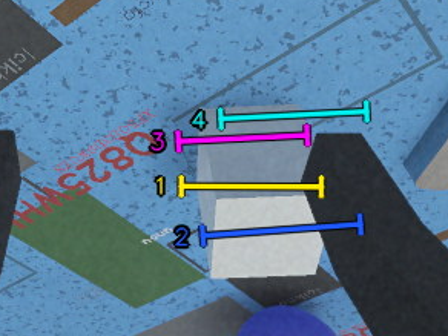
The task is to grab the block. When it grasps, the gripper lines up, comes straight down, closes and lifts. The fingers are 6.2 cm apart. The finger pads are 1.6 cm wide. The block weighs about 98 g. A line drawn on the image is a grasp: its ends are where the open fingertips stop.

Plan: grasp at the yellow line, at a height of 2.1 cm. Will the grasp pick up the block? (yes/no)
yes
